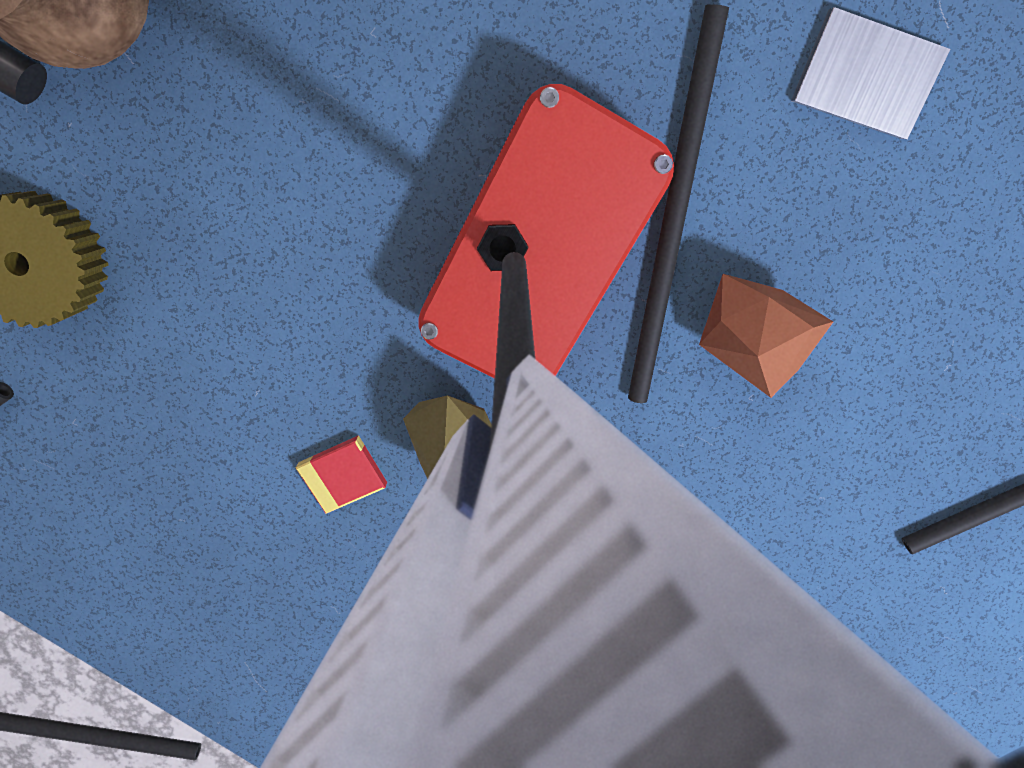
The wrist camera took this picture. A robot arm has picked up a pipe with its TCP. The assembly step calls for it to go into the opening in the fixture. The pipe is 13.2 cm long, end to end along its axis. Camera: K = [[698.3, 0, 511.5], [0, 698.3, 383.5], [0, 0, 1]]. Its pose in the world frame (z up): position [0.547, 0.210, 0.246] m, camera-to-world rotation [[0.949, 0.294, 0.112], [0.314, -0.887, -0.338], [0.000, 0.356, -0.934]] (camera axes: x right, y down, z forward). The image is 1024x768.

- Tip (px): (514, 264)
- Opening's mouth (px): (502, 248)
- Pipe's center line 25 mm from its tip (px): (514, 282)
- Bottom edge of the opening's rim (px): (502, 261)
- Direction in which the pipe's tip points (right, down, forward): [0.00, -0.36, 0.93]
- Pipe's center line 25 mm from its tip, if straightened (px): (514, 282)
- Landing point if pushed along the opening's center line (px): (514, 259)
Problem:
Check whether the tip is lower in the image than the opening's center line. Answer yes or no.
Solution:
Yes
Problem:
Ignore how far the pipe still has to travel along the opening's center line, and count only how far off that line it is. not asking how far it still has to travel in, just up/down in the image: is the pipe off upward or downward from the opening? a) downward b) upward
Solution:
a
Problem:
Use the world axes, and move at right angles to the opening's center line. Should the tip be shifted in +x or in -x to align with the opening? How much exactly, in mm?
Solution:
4.5 mm -x
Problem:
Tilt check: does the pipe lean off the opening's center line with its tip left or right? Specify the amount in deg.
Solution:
0 deg
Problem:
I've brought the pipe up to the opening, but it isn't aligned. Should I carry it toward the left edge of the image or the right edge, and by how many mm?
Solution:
The left edge, 3.6 mm
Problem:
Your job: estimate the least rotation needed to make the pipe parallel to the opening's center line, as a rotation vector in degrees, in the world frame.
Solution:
[0, 0, 0]
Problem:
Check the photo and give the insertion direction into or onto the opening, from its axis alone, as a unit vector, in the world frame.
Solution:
[0.00, 0.00, -1.00]
